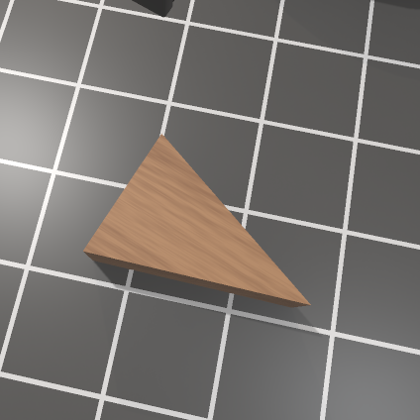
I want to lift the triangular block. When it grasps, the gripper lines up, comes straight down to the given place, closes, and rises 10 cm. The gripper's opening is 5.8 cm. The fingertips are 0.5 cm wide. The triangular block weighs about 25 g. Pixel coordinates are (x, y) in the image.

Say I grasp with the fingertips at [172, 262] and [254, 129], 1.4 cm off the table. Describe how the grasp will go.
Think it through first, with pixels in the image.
Way in: a finger hits the triangular block at [178, 263].
Answer: A finger hits the triangular block on the way in.
